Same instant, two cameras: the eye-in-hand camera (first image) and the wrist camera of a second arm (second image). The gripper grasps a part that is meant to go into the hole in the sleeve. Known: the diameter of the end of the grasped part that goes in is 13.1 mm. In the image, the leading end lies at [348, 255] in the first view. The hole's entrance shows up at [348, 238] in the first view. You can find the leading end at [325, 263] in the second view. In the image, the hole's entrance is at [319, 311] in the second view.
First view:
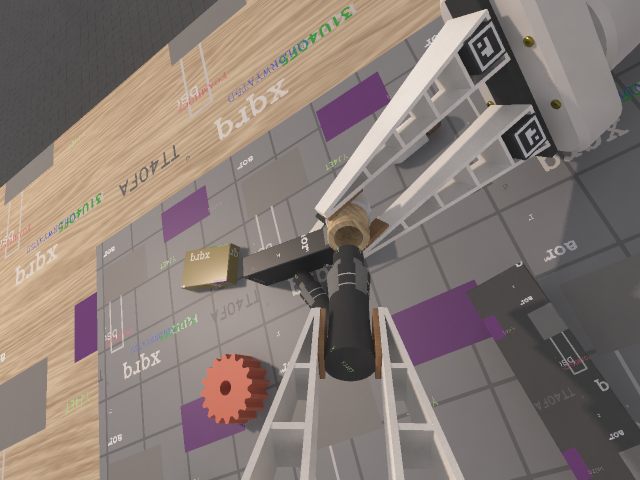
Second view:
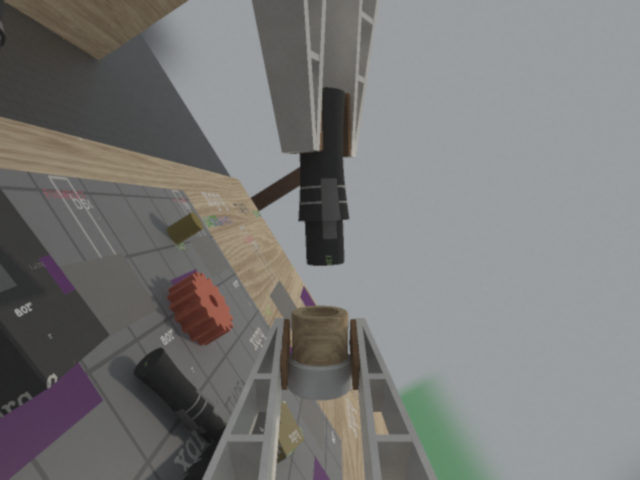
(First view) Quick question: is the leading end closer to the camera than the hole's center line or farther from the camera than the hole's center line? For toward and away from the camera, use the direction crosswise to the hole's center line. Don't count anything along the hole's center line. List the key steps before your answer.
The first view: leading end at [348, 255], hole at [348, 238]
The second view: leading end at [325, 263], hole at [319, 311]
Let g be the gap along the axis, d the offset away from the first view's camera, and s the offset to the right in the first view
s ≈ -0.2 mm
In the first view it looks 7.6 mm out along the axis: 0.55 g + 0.83 d = 7.6
In the second view it looks 16.2 mm out along the axis: 0.97 g + 0.13 d - 0.2 s = 16.2
Solving: g = 16.9 mm, d = -2.1 mm
=> closer
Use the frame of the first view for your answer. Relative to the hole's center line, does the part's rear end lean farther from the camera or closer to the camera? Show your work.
Leading end at [348, 255]
50 mm back along its center line: [349, 348]
If it were straight, that would be at [349, 343]
The difference has a component of 5.1 px farther from the camera
At about 2.08 px/mm, that's 5.1 / 2.08 = 2.5 mm
Its rear end leans asin(2.5 / 50) = 3° that way, so its leading end points closer to the camera
=> farther
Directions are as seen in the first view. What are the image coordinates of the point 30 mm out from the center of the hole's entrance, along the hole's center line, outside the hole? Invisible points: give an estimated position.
[349, 279]
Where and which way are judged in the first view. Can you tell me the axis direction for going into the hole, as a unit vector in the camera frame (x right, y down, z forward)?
[0.04, -0.56, 0.83]
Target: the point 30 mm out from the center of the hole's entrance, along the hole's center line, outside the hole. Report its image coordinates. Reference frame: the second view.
[319, 225]
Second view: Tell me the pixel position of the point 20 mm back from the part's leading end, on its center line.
[323, 205]
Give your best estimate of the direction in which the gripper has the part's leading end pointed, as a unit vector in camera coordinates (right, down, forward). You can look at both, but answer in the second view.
[0.04, 1.00, 0.06]
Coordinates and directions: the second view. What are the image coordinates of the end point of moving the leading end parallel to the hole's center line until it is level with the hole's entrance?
[325, 312]
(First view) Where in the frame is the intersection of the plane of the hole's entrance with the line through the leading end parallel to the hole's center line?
[348, 234]
